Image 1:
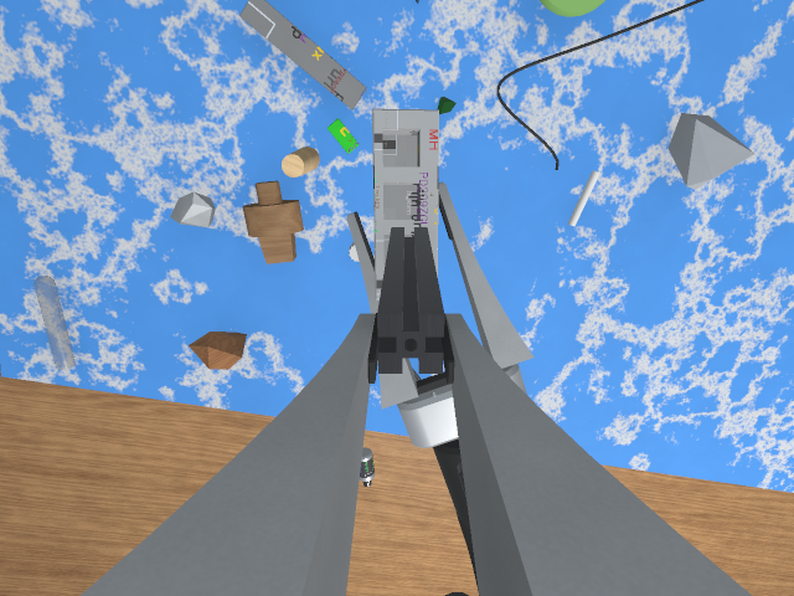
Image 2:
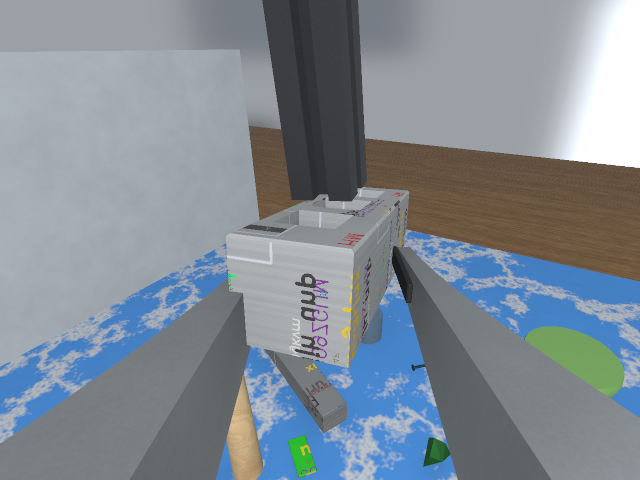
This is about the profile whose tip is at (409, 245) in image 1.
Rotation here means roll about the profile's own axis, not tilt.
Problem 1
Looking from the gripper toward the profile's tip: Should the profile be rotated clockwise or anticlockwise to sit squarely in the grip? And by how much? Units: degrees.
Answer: 0°
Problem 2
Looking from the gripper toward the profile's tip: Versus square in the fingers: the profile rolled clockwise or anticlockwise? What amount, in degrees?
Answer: 0°
